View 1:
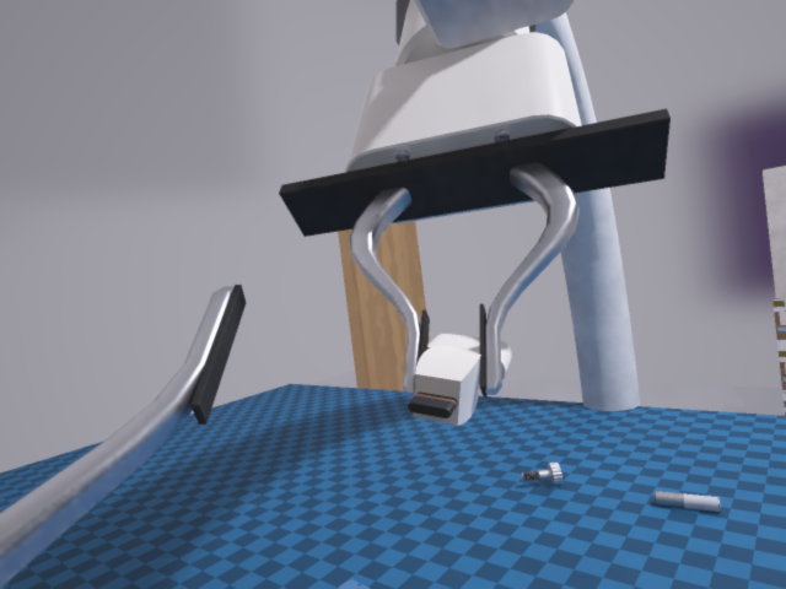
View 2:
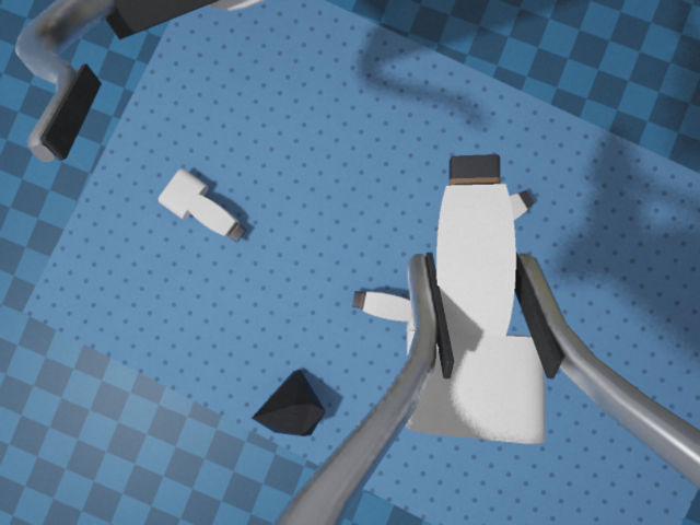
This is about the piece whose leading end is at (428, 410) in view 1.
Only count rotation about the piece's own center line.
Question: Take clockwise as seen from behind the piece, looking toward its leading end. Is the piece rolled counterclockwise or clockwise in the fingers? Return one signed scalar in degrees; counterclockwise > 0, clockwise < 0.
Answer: 12
